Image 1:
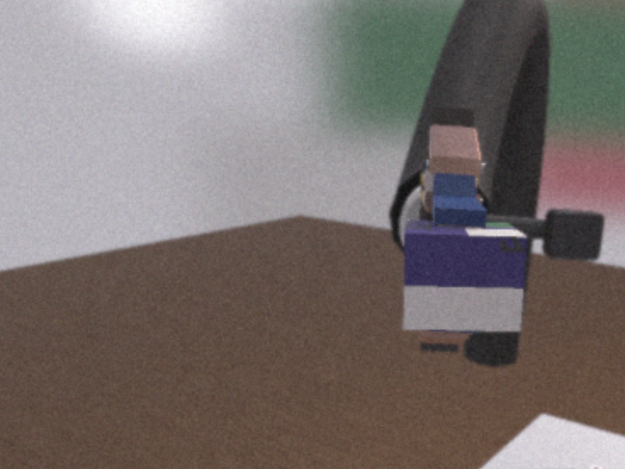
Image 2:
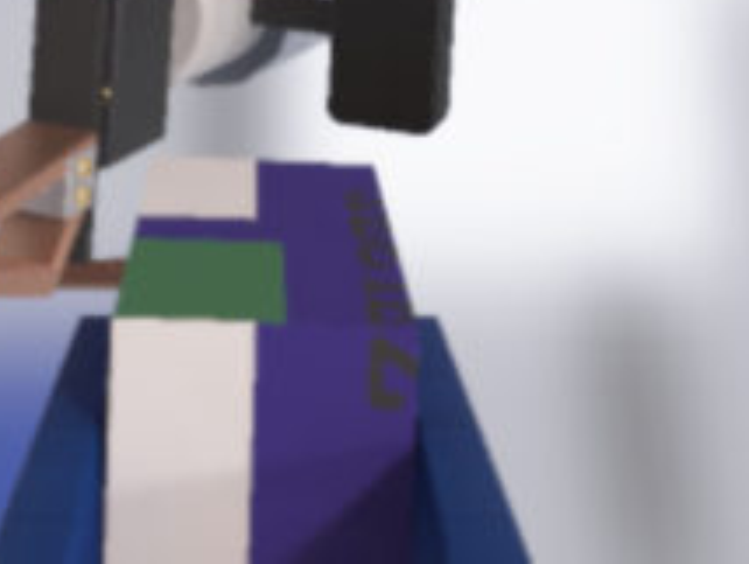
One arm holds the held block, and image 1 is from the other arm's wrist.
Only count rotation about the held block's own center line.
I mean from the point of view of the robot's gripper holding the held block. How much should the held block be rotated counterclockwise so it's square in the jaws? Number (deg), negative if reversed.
2

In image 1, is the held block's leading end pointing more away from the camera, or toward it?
Toward
